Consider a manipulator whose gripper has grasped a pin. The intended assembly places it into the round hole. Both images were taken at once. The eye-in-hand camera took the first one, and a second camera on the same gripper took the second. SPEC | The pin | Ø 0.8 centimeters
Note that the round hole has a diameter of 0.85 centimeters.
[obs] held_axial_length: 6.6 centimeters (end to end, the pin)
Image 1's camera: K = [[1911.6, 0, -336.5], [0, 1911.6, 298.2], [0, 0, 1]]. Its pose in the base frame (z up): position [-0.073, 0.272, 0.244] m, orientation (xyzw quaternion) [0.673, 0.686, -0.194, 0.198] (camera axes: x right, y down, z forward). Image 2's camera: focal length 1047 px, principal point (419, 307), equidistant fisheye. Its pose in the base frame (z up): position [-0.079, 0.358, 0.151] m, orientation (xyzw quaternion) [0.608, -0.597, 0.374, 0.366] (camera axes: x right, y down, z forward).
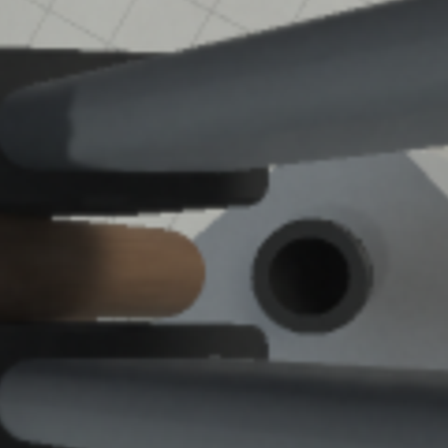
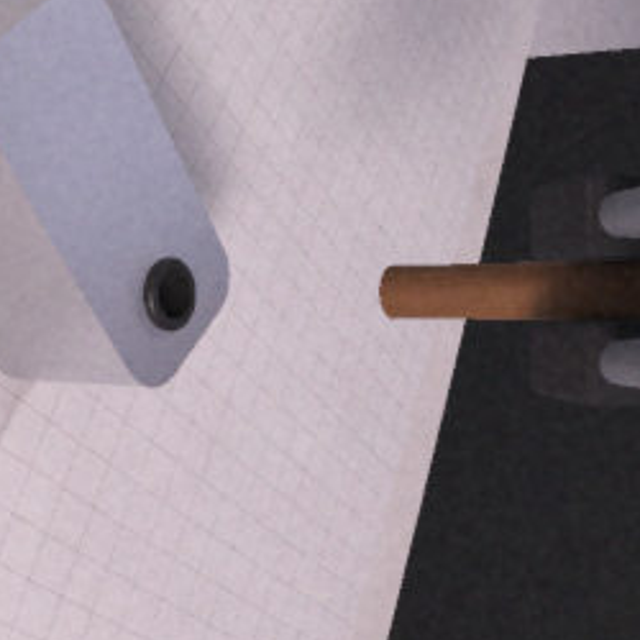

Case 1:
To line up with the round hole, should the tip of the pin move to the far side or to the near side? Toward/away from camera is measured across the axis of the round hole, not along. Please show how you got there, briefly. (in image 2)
Image 2: tip at (392, 292), round hole at (174, 294)
Image 1: tip at (160, 273), round hole at (308, 276)
Let g be the gap along the axis, d the offset away from image 2's camera, and s the offset downward in image 2
s ≈ 0.0 mm
In image 2 it looks 32.5 mm out along the axis: 0.76 g + 0.65 d = 32.5
In image 1 it looks 12.6 mm out along the axis: 0.23 g + 0.97 d + 0.06 s = 12.6
Solving: g = 39.7 mm, d = 3.6 mm
So: Near side

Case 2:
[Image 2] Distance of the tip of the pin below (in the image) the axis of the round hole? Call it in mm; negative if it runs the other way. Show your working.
Tip at (392, 292), round hole at (174, 294)
Gap along the axis ≈ 39.7 mm
Pushed straight in, it lands at (187, 293)
Its miss has a component of 0.2 px toward the top of the picture
Scale that way ≈ 5.91 px/mm
Offset = 0.2 / 5.91 = 0.0 mm
So: 0.0

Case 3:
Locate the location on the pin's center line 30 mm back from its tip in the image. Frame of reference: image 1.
(37, 269)

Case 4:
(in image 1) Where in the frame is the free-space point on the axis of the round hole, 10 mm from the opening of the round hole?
(284, 275)

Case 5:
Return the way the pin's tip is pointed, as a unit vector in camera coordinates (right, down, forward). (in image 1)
[0.53, 0.00, 0.85]

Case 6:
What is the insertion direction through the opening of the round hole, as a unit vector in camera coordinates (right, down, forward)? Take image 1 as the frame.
[0.53, 0.00, 0.85]

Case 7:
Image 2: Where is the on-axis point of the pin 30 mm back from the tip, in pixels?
(582, 290)

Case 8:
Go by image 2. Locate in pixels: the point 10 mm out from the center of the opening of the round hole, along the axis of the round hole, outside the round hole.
(221, 293)

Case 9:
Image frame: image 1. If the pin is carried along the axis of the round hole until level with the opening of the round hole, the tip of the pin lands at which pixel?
(276, 277)

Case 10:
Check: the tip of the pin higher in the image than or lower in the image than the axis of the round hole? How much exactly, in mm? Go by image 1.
Lower, 0.1 mm
